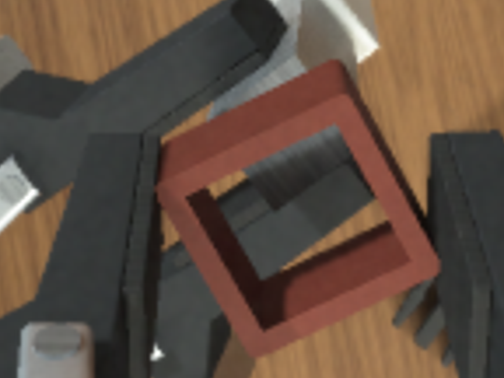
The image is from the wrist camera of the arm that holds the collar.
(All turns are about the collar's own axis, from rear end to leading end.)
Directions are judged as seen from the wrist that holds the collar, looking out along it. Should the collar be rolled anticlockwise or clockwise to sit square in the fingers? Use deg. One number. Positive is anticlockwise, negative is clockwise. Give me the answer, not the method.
-27
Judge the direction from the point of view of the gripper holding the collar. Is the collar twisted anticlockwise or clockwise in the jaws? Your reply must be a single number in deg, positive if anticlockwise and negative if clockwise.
27
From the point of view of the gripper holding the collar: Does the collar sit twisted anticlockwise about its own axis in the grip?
Yes
